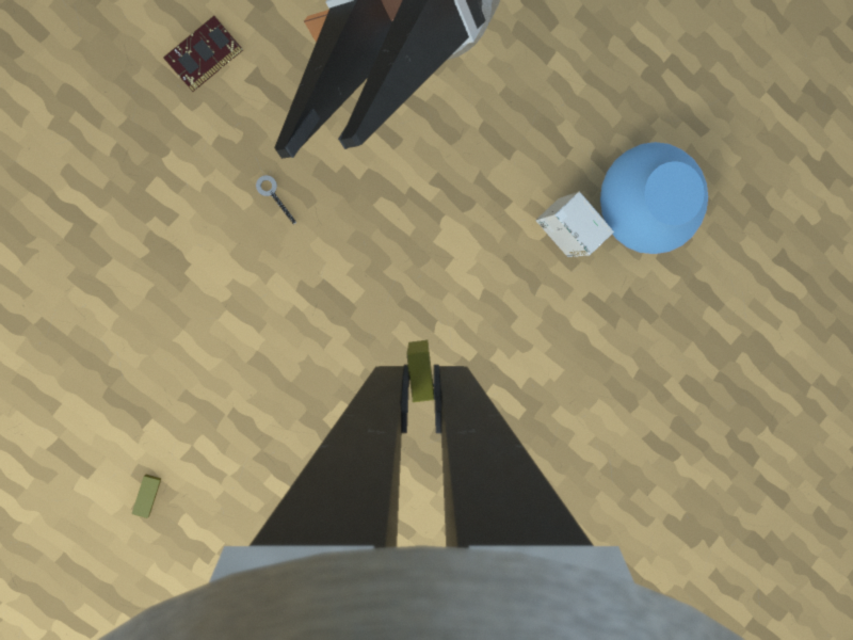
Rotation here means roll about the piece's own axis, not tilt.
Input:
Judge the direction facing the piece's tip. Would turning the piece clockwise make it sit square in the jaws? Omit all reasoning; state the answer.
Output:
no
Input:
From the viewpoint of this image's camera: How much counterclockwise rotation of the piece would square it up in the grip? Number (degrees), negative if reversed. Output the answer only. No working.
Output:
-7
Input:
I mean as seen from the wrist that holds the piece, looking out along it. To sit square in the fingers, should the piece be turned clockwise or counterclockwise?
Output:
clockwise
